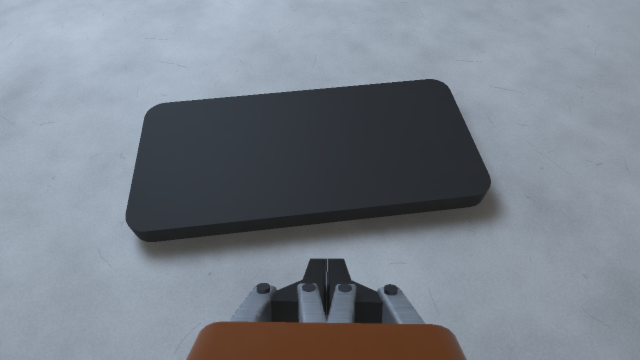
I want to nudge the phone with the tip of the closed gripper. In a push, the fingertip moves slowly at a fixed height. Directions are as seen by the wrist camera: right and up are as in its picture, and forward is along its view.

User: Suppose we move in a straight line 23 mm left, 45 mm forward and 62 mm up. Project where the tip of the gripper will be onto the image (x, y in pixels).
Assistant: (281, 131)

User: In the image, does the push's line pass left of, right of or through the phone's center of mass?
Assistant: Left of it

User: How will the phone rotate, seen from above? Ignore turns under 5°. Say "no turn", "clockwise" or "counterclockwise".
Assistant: clockwise
